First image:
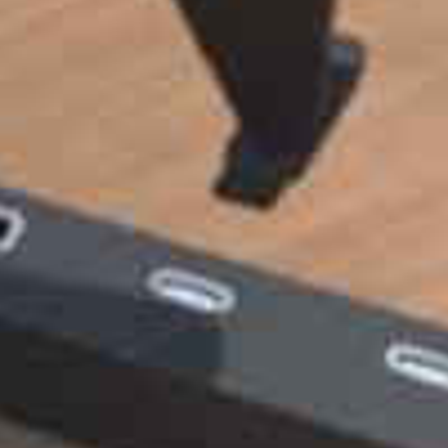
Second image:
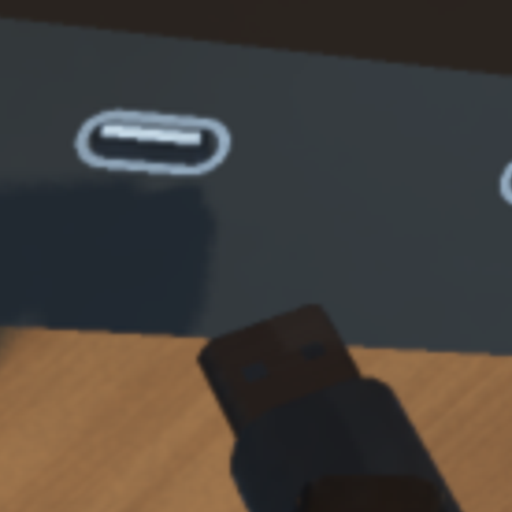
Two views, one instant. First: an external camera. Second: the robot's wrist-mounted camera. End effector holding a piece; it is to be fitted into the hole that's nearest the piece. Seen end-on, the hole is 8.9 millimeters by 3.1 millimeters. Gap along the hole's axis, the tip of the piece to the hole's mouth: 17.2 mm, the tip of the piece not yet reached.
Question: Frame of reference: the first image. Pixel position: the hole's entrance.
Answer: (191, 290)
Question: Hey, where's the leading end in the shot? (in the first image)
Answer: (241, 199)
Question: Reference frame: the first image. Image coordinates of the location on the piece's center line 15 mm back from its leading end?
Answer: (286, 123)
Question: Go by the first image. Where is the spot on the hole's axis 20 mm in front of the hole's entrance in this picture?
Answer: (218, 174)
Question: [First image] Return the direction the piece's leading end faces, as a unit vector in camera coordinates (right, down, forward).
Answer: [-0.16, 0.57, 0.80]
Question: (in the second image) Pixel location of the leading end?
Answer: (260, 332)
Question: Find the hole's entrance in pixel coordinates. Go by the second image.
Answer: (153, 142)
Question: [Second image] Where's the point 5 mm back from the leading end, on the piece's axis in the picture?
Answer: (294, 397)
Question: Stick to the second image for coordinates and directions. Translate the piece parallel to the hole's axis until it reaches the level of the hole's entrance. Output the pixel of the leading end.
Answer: (203, 146)
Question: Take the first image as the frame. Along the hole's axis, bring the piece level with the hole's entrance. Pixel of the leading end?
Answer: (217, 299)
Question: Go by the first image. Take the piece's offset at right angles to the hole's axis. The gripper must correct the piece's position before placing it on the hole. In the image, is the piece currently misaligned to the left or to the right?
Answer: To the right
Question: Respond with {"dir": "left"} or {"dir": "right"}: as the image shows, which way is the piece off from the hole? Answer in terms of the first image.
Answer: {"dir": "right"}
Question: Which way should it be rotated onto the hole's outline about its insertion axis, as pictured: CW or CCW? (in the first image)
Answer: CW
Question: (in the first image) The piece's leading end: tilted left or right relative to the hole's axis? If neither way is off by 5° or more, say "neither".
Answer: left
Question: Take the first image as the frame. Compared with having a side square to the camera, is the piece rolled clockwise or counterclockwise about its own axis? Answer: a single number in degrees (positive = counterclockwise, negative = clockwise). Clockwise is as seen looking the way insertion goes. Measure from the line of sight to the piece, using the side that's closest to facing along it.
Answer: 21.3
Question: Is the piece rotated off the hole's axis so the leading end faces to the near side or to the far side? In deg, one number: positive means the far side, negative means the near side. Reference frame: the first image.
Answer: 5.4
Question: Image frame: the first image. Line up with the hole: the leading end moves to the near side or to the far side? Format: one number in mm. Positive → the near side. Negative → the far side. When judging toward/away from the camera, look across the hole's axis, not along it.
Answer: 0
